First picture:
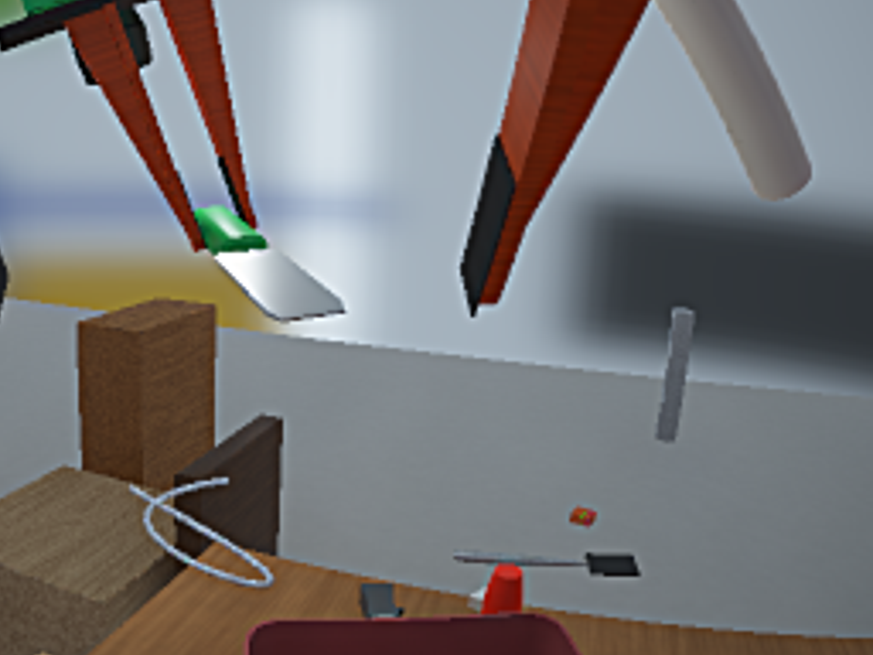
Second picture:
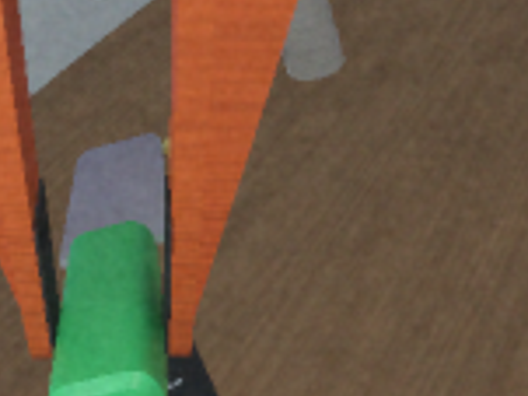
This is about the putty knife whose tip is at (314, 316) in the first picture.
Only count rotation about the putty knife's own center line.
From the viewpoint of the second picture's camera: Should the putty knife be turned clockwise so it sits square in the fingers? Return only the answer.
Yes
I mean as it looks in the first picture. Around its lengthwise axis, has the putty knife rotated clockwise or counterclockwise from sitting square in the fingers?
Clockwise
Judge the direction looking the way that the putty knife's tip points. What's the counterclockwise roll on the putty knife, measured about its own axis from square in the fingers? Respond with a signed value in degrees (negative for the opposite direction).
15
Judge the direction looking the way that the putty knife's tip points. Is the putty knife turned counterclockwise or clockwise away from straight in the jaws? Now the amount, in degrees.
Counterclockwise, 15°
